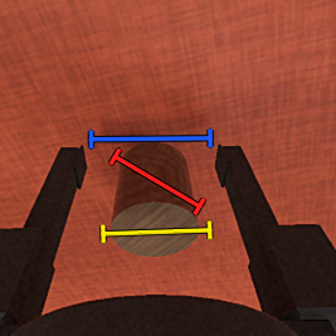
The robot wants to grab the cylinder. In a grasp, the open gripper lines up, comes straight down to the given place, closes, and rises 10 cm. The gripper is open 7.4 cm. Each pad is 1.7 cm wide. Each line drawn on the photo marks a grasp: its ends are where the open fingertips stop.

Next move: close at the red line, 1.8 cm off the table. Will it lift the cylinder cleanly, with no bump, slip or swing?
Yes.
